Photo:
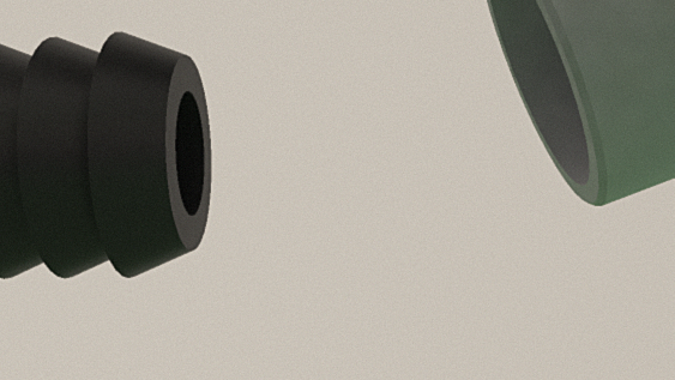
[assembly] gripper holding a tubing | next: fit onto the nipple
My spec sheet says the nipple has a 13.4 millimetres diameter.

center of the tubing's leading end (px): (533, 65)
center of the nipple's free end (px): (190, 154)
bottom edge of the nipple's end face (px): (194, 249)
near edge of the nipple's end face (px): (166, 158)
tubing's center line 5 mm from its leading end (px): (630, 24)
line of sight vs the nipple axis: 77°
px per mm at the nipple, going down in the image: 18.7
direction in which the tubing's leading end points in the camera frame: [-0.89, 0.36, 0.26]
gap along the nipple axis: 18 mm
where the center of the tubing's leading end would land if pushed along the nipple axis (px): (208, 85)
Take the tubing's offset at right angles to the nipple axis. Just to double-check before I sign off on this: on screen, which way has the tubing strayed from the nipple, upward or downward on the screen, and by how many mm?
Upward, 4 mm
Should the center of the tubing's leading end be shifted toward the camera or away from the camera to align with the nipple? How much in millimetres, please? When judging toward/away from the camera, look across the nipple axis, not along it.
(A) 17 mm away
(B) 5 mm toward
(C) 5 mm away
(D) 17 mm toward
B
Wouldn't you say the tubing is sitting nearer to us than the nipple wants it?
No
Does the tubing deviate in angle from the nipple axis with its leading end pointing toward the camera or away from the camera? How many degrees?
toward, 5°
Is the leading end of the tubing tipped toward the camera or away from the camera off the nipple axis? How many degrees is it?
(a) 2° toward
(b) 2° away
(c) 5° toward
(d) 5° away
c
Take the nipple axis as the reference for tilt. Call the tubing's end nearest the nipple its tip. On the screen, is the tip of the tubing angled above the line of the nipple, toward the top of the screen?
No
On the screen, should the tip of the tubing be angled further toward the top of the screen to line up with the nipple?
Yes
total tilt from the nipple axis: 21°
